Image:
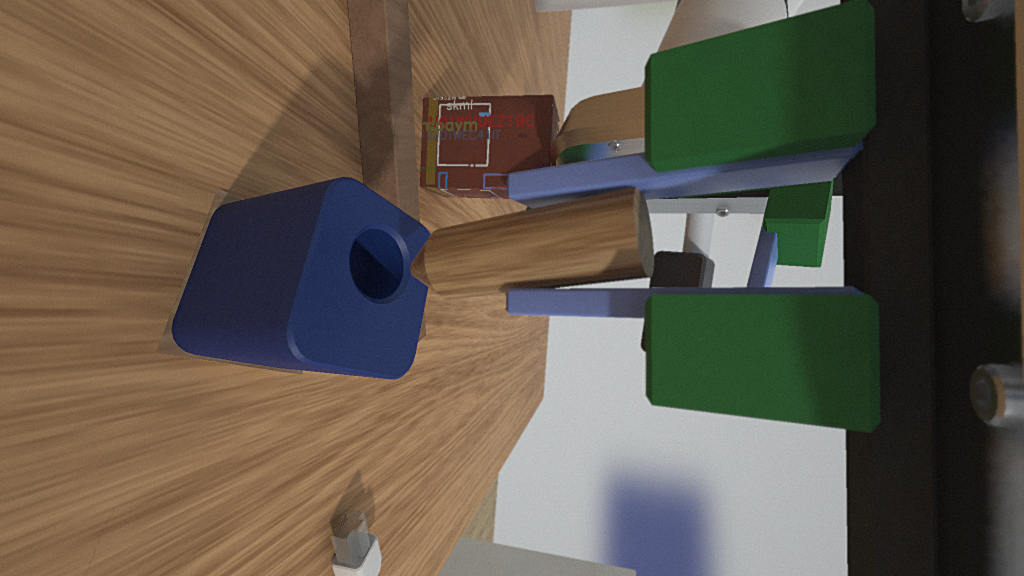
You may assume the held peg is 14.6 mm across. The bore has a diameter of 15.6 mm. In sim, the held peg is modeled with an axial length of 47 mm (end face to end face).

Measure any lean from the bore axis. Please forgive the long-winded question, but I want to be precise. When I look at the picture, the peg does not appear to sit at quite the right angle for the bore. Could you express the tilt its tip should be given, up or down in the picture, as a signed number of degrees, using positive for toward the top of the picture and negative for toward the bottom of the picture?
+4°
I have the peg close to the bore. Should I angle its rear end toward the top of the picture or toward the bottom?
Bottom
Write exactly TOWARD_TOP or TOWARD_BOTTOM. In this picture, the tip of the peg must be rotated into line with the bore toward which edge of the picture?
TOWARD_TOP
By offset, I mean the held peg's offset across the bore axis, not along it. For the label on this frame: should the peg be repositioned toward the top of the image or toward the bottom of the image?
Top
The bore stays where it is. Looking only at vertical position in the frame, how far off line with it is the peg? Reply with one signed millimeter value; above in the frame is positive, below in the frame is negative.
-1.7 mm
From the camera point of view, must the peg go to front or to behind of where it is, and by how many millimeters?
To front, 0.9 mm
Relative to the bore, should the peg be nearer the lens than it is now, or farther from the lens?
Nearer
